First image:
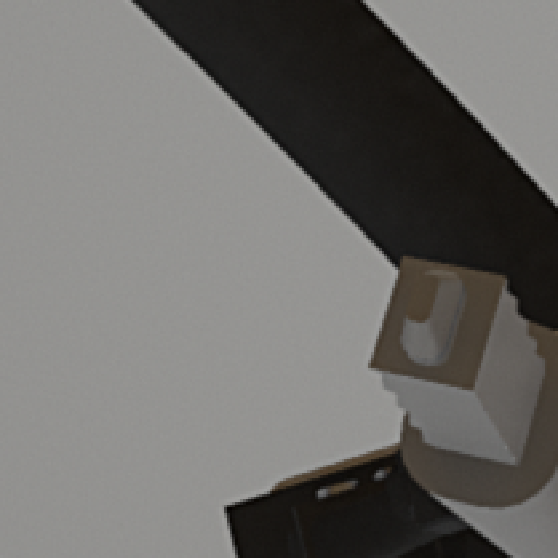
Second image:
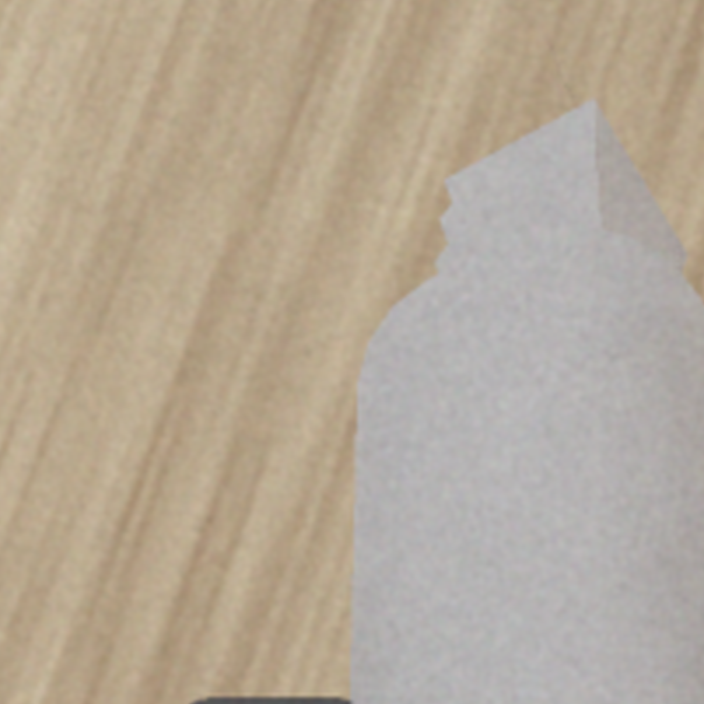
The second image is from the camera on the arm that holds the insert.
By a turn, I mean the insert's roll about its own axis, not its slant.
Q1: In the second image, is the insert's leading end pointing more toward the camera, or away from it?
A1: away
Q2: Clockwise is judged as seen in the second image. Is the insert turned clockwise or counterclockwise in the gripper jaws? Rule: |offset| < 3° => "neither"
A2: counterclockwise
